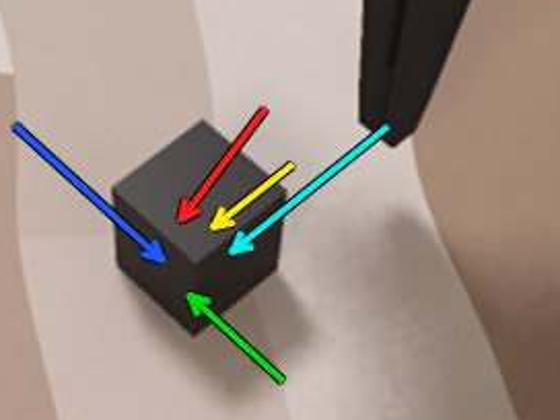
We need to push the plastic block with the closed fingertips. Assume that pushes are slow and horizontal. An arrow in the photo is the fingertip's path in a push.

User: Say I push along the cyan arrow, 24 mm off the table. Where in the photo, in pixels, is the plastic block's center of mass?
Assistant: (198, 229)

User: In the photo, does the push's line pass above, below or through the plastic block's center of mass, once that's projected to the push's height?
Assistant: Below it

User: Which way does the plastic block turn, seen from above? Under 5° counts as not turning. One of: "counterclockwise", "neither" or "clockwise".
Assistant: clockwise
